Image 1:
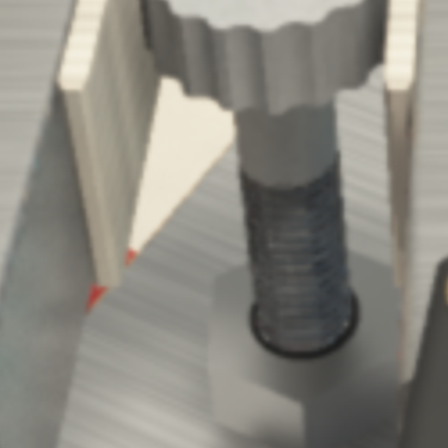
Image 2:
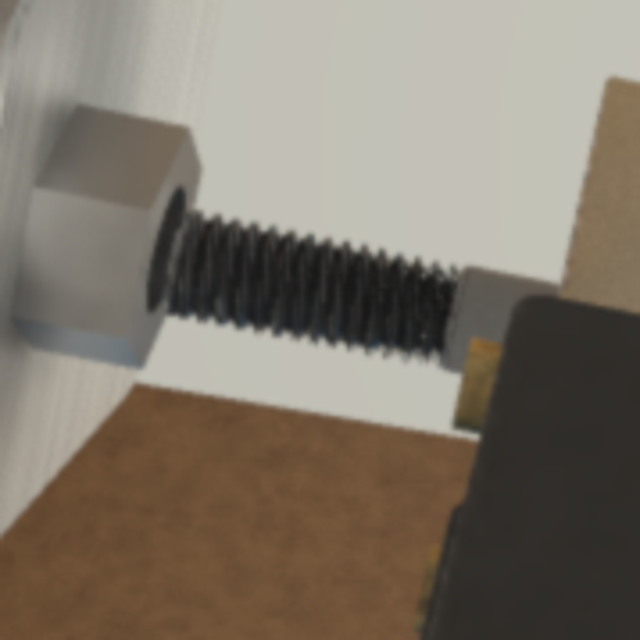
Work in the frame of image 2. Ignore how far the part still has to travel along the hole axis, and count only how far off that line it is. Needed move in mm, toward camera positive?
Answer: -0.7 mm

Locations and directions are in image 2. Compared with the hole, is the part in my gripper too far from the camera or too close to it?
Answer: It's too close to the camera.

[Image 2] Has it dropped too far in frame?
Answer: Yes

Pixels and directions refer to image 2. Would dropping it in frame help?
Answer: No
